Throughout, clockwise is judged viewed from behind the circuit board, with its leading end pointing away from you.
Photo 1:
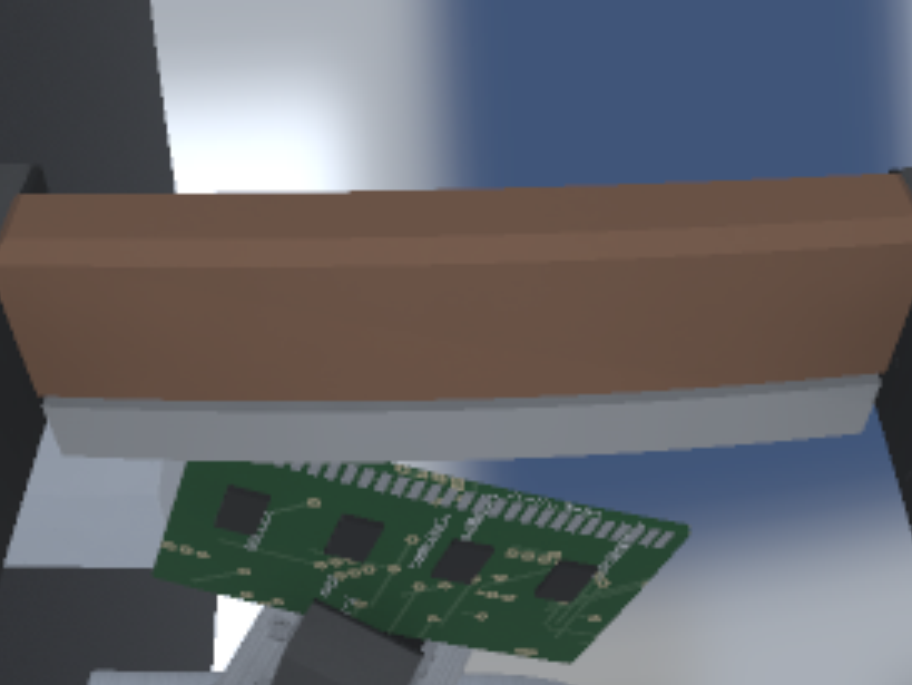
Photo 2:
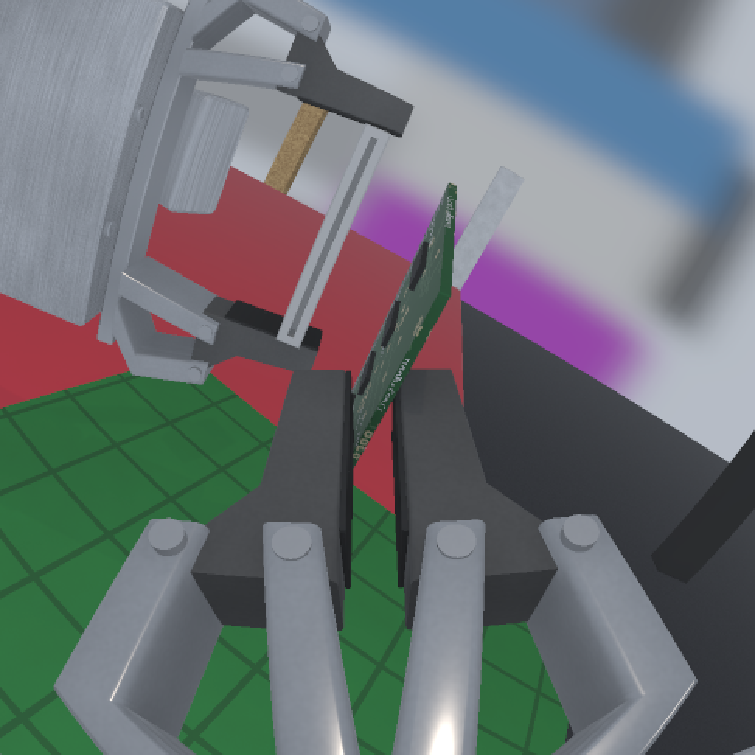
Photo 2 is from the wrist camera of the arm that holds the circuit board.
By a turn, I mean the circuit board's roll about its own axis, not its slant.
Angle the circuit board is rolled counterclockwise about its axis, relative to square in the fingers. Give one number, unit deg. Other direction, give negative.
-19
